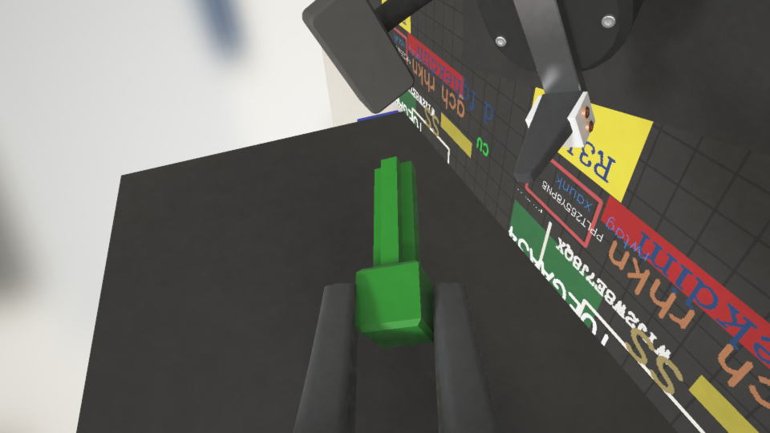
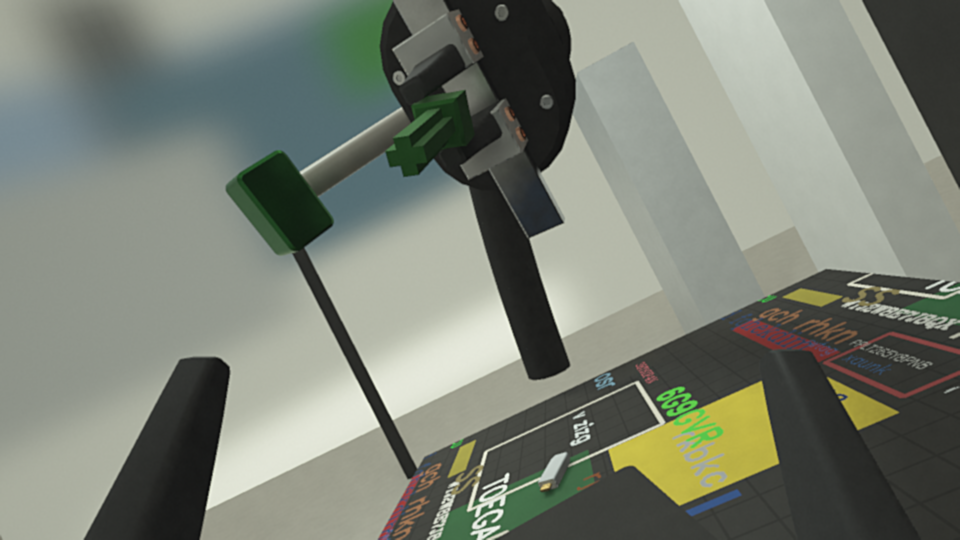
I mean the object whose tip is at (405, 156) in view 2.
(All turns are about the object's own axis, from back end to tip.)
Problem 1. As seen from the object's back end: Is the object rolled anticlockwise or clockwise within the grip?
anticlockwise

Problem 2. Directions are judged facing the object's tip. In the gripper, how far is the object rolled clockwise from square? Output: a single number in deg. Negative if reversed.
+18.9

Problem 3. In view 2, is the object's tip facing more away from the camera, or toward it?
toward

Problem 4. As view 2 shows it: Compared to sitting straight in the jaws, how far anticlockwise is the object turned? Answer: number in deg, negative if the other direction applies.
-18.9
